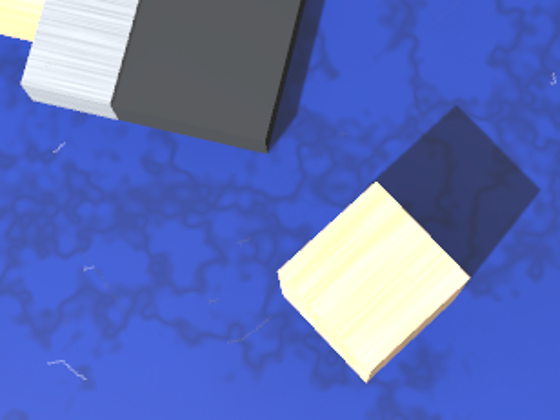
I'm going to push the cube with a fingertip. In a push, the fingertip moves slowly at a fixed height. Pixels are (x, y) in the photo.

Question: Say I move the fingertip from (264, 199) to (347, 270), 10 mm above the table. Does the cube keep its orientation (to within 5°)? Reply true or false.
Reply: true
